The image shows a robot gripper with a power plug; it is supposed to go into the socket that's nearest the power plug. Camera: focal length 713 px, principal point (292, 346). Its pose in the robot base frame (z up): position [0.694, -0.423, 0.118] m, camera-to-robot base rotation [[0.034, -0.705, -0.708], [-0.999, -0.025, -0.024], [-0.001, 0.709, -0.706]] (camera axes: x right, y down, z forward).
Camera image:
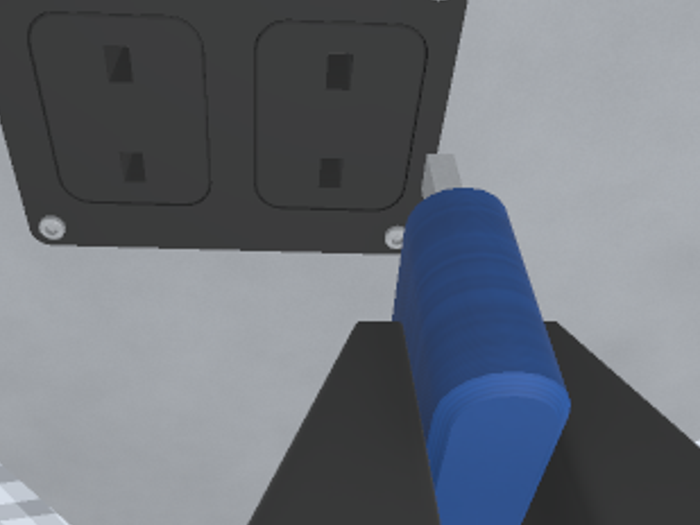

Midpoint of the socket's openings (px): (334, 125)
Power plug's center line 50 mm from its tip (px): (477, 485)
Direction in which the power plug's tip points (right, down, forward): [0.02, -0.71, 0.70]
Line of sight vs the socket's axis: 28°
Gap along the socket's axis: 36 mm
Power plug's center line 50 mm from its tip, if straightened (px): (484, 484)
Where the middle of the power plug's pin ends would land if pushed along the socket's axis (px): (403, 123)
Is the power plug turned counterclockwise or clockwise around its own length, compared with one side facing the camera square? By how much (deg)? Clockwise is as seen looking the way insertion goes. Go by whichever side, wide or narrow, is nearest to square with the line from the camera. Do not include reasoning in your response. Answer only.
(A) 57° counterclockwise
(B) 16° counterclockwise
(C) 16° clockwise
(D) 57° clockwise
C
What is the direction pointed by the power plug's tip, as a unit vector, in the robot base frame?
[0.01, -0.02, -1.00]
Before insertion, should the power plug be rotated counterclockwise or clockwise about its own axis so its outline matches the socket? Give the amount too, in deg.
Clockwise, 2°
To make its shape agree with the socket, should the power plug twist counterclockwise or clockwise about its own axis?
Clockwise
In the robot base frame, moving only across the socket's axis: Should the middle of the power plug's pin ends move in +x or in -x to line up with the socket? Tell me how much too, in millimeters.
-x, 1 mm
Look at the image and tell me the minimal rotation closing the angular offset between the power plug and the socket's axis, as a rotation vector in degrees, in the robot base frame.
[1, 0, 0]
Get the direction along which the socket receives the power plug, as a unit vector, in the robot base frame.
[0.00, 0.00, -1.00]
